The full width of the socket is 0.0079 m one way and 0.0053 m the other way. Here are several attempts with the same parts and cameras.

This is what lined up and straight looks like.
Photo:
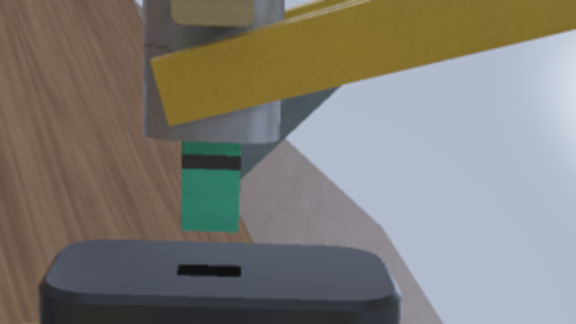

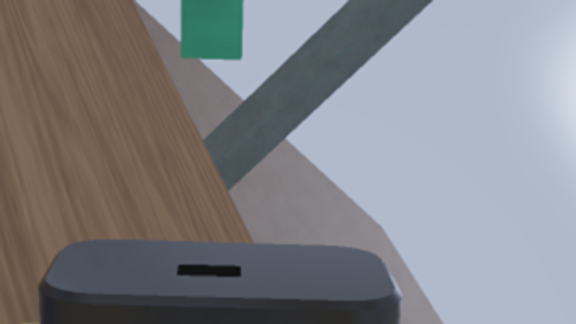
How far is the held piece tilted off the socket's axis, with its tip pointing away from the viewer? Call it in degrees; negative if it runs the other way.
0
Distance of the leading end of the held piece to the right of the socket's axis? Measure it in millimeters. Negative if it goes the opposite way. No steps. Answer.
0
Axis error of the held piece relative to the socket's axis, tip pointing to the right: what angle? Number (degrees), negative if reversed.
0
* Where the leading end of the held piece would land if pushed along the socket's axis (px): (207, 270)
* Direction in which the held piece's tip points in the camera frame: [-0.04, 0.91, 0.40]

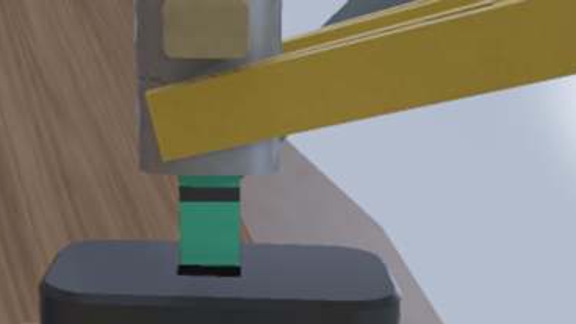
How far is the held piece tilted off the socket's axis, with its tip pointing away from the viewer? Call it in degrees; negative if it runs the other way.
0
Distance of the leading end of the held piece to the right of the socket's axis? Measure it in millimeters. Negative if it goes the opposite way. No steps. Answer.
0
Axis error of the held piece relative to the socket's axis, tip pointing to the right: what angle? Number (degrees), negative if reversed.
1
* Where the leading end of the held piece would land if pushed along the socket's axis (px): (209, 282)
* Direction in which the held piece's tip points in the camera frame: [-0.01, 0.92, 0.40]

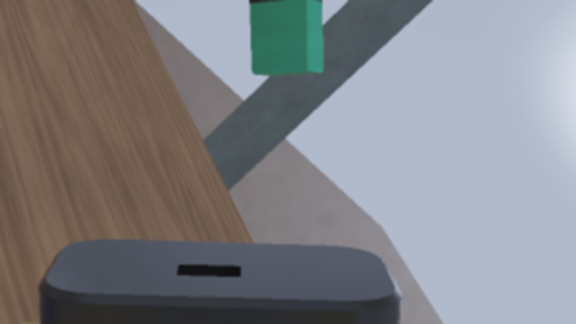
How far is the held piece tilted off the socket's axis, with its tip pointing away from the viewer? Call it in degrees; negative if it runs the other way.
-9
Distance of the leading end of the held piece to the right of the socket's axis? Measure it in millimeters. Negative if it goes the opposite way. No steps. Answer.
8
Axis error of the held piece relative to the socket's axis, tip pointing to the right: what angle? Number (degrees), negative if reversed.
4
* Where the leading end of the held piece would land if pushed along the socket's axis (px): (278, 282)
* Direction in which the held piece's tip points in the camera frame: [0.03, 0.97, 0.25]

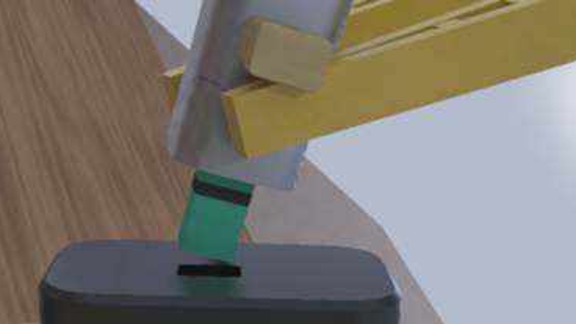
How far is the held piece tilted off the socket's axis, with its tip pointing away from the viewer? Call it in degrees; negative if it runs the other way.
1
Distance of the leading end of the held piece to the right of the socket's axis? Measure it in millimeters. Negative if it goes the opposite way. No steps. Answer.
-1
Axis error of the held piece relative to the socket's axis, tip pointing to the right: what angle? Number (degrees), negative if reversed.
-15
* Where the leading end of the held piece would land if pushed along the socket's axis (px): (203, 259)
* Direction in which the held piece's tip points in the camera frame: [-0.29, 0.88, 0.38]

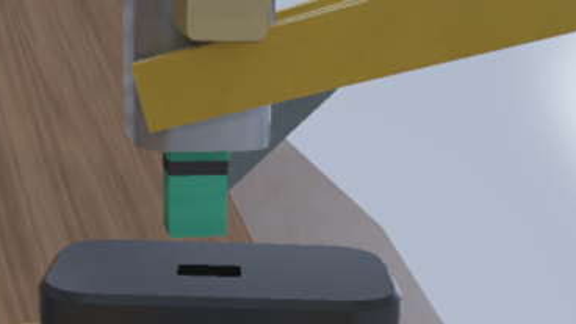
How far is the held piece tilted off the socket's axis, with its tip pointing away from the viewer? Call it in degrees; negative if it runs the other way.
4
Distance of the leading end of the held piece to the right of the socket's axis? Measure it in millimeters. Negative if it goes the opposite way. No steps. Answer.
-2
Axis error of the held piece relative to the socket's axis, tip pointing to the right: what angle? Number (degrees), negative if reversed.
0
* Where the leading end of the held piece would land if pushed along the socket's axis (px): (193, 273)
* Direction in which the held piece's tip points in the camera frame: [-0.04, 0.89, 0.45]

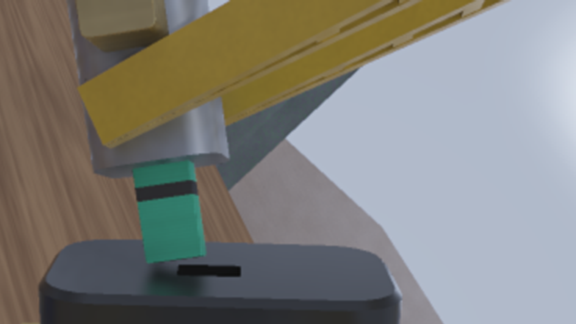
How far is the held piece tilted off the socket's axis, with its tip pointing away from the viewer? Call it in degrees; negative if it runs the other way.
-16
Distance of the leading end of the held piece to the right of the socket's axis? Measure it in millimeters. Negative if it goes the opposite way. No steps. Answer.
-4
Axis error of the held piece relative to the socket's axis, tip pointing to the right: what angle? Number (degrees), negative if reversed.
9
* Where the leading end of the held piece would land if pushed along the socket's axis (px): (176, 269)
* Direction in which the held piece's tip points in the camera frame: [0.14, 0.98, 0.14]
